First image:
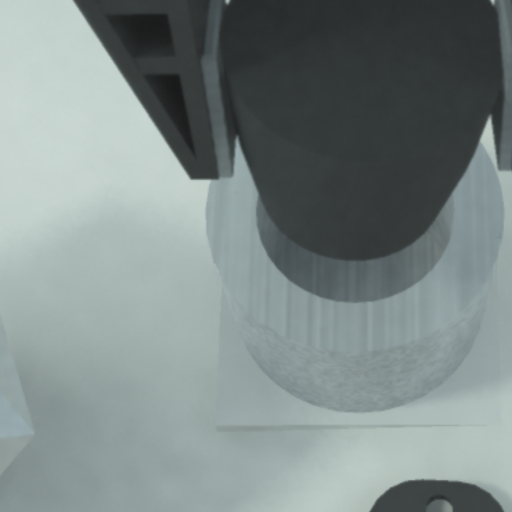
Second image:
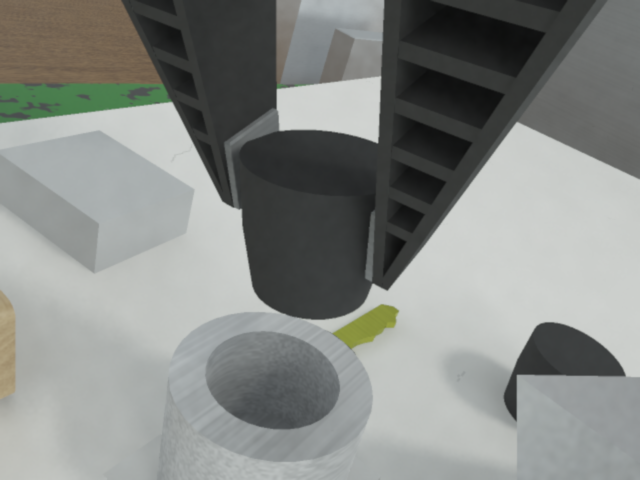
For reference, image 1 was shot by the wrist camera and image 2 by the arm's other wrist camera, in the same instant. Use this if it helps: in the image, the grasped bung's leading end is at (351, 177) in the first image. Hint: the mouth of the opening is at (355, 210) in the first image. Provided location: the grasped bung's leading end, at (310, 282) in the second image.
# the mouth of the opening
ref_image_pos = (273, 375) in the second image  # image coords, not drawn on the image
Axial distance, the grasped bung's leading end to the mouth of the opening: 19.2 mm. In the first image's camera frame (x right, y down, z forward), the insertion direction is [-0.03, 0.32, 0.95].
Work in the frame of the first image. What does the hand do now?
Swing the grasped bung's tail end 5 deg left and 5 deg closer to the camera, pivoting on its leading end. Shift the grasped bung 5.1 mm farther from the camera. Then push it straight in.
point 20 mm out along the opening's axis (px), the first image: (351, 133)
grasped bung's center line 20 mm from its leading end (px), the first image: (362, 66)
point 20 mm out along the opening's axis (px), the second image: (294, 289)
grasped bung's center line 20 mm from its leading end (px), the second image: (321, 180)
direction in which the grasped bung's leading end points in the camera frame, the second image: [-0.10, 0.86, 0.50]
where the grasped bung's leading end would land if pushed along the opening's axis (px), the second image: (290, 362)
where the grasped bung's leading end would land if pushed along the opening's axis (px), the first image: (355, 246)

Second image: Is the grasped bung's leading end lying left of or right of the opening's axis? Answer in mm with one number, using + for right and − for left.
2.5

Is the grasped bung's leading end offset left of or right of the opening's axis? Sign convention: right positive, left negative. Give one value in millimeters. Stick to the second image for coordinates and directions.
2.5
